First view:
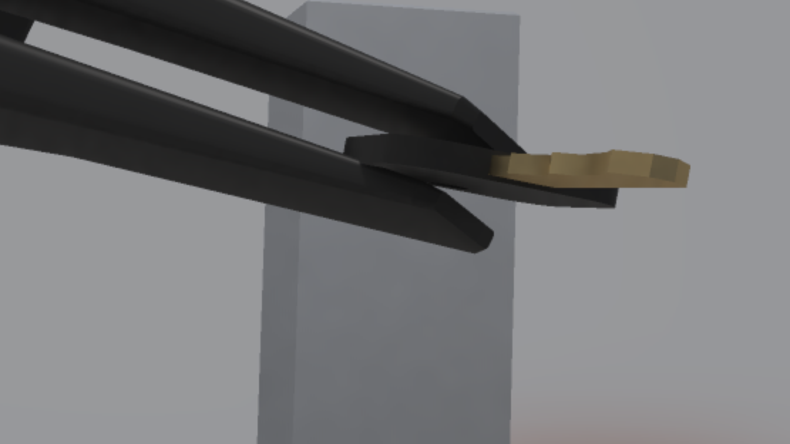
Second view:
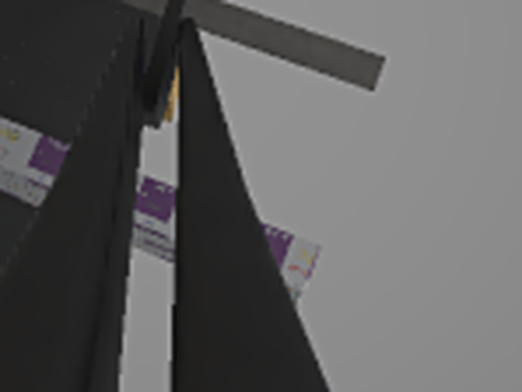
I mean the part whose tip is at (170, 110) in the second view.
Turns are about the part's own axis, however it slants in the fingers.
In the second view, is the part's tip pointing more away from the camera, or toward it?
Away
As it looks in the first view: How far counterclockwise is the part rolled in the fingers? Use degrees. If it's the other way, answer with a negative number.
+16
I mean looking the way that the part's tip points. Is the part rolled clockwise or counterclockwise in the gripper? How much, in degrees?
16 degrees clockwise
